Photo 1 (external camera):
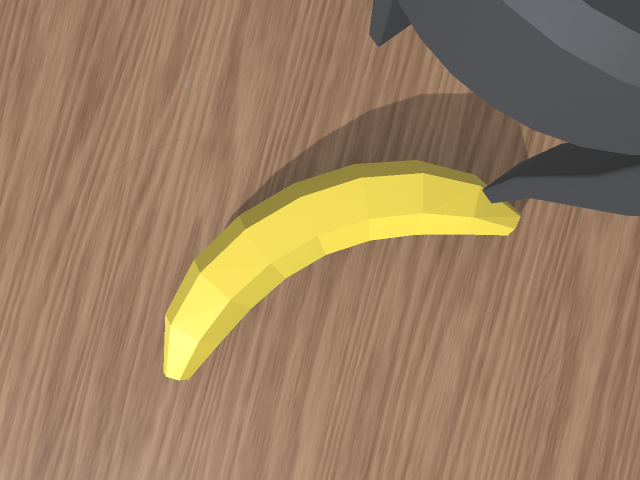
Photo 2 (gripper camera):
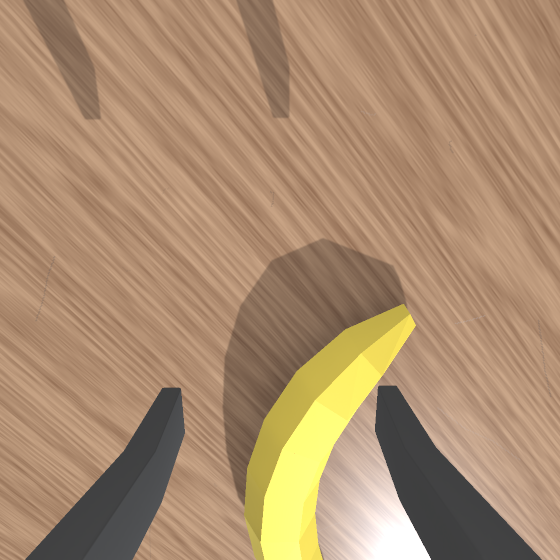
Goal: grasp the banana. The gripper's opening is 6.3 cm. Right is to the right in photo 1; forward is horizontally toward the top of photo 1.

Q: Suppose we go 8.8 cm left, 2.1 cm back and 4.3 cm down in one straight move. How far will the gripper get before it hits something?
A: About 6.3 cm
